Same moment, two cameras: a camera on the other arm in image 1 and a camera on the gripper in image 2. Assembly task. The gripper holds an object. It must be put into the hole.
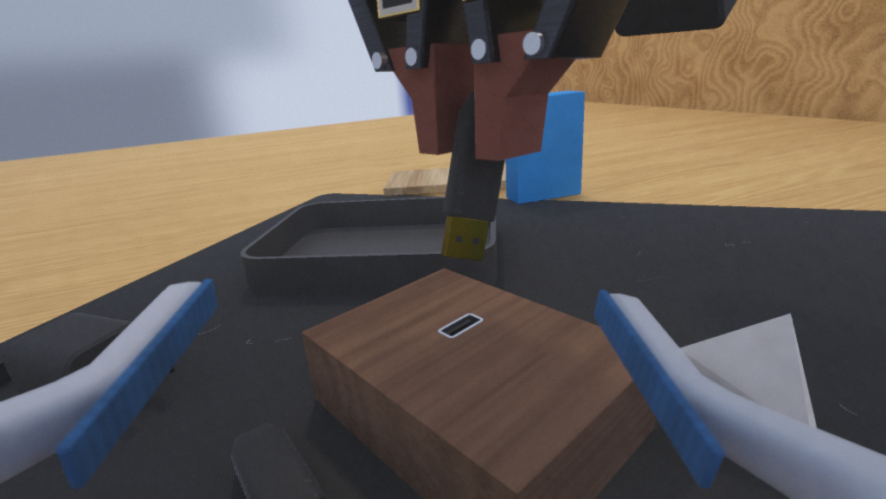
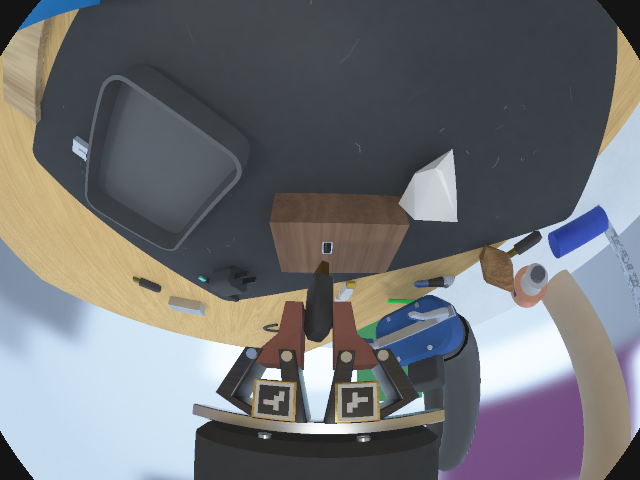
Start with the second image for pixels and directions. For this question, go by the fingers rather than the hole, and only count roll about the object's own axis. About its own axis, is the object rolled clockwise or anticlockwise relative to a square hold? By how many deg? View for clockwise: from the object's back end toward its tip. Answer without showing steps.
29° clockwise
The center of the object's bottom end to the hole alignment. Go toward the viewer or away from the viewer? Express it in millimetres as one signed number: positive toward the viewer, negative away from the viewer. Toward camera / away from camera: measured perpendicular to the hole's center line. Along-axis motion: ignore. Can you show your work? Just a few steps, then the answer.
The second image: tip at (321, 268), hole at (327, 248)
The first image: tip at (461, 257), hole at (460, 325)
Let g be the gap along the axis, d the offset away from the second image's camera, and s the offset to the right in the second image
s ≈ -3.9 mm
In the second image it looks 11.9 mm out along the axis: 0.82 g + 0.57 d + 0.01 s = 11.9
In the first image it looks 19.7 mm out along the axis: 0.86 g - 0.36 d - 0.37 s = 19.7
Solving: g = 18.7 mm, d = -6.0 mm
Answer: -6.0
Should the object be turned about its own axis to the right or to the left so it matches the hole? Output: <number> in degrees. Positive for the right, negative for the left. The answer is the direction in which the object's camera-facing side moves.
-26
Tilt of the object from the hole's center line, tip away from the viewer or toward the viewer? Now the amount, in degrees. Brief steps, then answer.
If it were straight, the object would be seen about 60° from end-on
It's seen about 41° from end-on
Its back end leans 60 - 41 = 19° toward the viewer, so its tip points away from the viewer
Answer: 19° away
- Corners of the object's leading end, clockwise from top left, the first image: (440, 254), (477, 258), (483, 261), (445, 257)
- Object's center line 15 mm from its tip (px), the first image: (469, 207)
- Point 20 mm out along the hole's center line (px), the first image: (456, 263)
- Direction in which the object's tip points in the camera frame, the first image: [-0.15, 0.98, 0.12]
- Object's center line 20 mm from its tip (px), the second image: (319, 292)
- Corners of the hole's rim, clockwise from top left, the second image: (323, 242), (331, 242), (330, 253), (323, 253)
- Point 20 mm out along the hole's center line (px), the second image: (327, 274)
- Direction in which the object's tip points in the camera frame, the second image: [0.04, -0.57, 0.82]
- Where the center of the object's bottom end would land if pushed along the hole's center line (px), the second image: (321, 242)
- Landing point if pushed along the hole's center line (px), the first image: (465, 313)
